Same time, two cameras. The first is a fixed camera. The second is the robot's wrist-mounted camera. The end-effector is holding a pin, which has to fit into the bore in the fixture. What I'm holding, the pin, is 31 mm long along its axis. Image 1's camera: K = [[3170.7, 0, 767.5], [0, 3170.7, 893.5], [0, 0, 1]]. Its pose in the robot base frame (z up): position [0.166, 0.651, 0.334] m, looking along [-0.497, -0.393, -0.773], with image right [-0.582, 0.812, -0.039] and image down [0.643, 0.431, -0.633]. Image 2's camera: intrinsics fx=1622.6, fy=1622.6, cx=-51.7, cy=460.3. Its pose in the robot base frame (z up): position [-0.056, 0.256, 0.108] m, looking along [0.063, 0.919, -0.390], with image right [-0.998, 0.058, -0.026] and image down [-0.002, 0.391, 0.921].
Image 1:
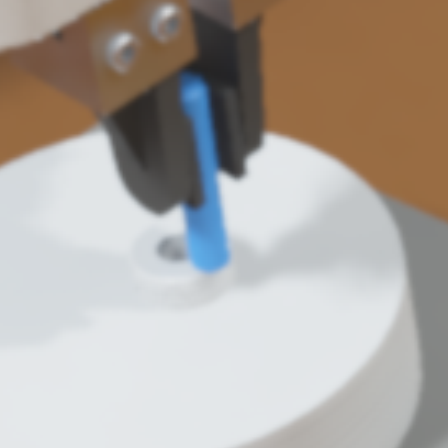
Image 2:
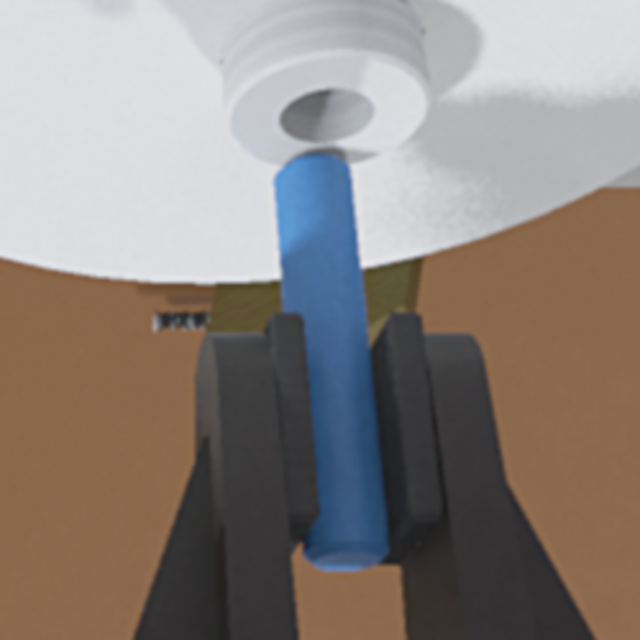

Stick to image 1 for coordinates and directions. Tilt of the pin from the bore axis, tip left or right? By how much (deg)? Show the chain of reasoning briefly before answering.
Tip at [211, 262]
30 mm back along its center line: [184, 93]
If it were straight, that would be at [173, 92]
The difference has a component of 10.4 px right
At about 7.28 px/mm, that's 10.4 / 7.28 = 1.4 mm
Its rear end leans asin(1.4 / 30) = 3° that way, so its tip points left
Answer: Left, 3°

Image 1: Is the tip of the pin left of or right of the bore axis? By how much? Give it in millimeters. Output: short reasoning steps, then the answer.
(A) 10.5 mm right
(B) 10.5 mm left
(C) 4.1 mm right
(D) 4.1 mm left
Tip at [211, 262], bore at [178, 247]
Gap along the axis ≈ 0.3 mm
Pushed straight in, it lands at [211, 263]
Its miss has a component of 28.3 px right
Scale that way ≈ 6.9 px/mm
Offset = 28.3 / 6.9 = 4.1 mm
Answer: C

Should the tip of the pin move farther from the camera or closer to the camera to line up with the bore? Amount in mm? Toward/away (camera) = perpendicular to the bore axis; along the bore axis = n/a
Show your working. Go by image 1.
Image 1: tip at [211, 262], bore at [178, 247]
Image 2: tip at [311, 169], bore at [326, 116]
Let g be the gap along the axis, d the offset away from image 1's camera, and s the offset to the right in image 1
s ≈ 4.1 mm
In image 1 it looks -3.0 mm out along the axis: 0.79 g + 0.61 d = -3.0
In image 2 it looks 3.8 mm out along the axis: 0.83 g - 0.35 d + 0.44 s = 3.8
Solving: g = 0.2 mm, d = -5.2 mm
Answer: Farther, 5.2 mm

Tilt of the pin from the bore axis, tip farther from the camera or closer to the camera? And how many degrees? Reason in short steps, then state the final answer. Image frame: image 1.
If it were straight, the pin would be seen about 52° from end-on
It's seen about 51° from end-on
Its rear end leans 52 - 51 = 1° closer to the camera, so its tip points farther from the camera
Answer: Farther, 1°

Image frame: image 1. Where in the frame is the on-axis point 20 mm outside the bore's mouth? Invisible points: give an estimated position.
[153, 136]

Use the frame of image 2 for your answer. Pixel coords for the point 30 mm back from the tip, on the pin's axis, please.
[344, 541]

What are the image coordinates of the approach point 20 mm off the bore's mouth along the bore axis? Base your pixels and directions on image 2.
[345, 361]

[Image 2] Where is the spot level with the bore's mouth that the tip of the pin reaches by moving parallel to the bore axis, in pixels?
[311, 166]
